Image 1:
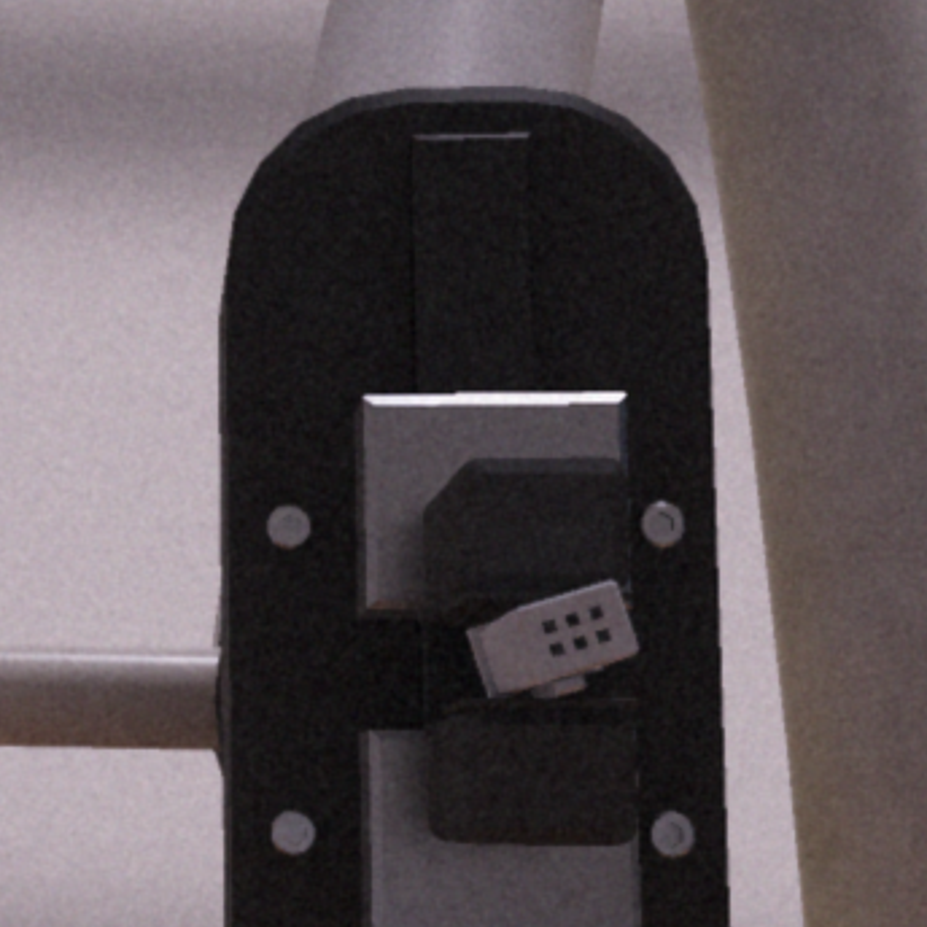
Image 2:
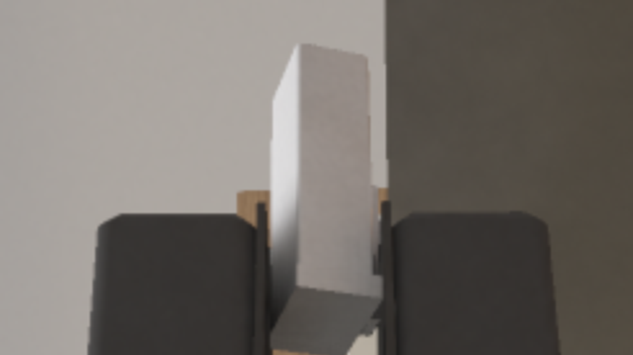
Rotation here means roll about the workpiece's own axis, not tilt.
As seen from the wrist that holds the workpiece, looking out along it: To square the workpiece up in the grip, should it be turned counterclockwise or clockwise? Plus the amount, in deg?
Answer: Counterclockwise, 17 deg
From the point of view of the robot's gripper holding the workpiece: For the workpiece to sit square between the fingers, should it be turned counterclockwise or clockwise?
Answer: Counterclockwise
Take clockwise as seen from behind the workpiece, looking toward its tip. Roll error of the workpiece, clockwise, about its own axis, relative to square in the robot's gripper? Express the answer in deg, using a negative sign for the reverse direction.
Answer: 17
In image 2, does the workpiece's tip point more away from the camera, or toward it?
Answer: Away
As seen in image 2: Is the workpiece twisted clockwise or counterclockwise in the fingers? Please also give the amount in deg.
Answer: Clockwise, 17 deg
